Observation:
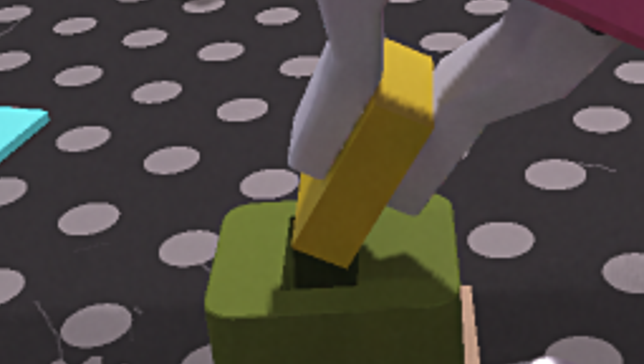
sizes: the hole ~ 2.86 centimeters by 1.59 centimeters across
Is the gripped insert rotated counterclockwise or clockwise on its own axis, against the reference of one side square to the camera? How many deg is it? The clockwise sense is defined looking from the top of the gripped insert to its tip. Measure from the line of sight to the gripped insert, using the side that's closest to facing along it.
16° counterclockwise

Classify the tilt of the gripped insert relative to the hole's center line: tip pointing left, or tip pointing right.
left

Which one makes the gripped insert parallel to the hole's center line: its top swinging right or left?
left

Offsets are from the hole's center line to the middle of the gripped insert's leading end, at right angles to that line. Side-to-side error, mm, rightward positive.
1.0 mm

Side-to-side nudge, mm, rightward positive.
-1.0 mm

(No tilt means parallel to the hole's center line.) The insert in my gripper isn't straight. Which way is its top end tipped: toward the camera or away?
Toward the camera.

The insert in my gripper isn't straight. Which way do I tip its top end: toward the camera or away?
Away from the camera.
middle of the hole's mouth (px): [321, 249]
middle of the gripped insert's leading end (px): [323, 218]
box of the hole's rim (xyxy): [280, 212, 359, 290]
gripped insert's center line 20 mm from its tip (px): [363, 150]
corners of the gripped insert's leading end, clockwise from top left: [301, 171], [352, 191], [346, 268], [291, 247]
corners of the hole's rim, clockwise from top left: [289, 216], [359, 212], [357, 286], [280, 290]
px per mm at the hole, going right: 4.6
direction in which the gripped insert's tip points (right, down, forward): [-0.42, 0.76, 0.49]
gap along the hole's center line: 7.9 mm
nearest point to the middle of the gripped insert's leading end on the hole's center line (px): [318, 218]
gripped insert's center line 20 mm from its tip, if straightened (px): [314, 134]
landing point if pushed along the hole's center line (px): [326, 249]
